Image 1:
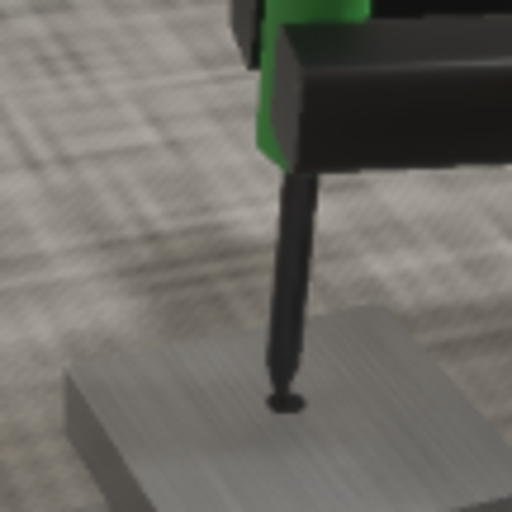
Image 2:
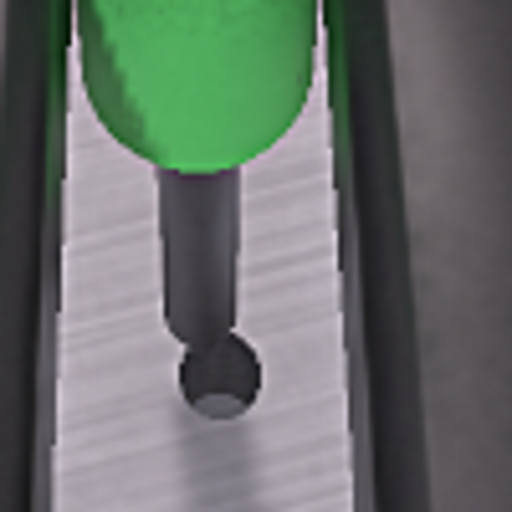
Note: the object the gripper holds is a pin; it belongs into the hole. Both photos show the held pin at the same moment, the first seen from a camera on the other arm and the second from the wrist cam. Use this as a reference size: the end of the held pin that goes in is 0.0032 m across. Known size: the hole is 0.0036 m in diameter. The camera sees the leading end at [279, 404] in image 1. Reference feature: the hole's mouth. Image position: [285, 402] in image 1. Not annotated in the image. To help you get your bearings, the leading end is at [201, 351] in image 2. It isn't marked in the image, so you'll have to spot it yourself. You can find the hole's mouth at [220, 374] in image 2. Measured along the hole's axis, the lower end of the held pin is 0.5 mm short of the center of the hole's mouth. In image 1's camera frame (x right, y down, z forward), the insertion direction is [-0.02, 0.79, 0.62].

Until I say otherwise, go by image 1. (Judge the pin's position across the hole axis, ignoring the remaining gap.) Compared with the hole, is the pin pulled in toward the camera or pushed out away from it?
Pulled in
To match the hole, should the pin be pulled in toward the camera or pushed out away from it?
Pushed out
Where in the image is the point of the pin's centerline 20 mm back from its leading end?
[297, 215]
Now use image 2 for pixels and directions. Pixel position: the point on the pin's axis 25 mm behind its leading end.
[197, 82]
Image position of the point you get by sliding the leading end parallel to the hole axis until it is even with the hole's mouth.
[201, 355]
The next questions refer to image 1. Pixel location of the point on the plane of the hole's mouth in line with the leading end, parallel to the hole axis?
[278, 408]
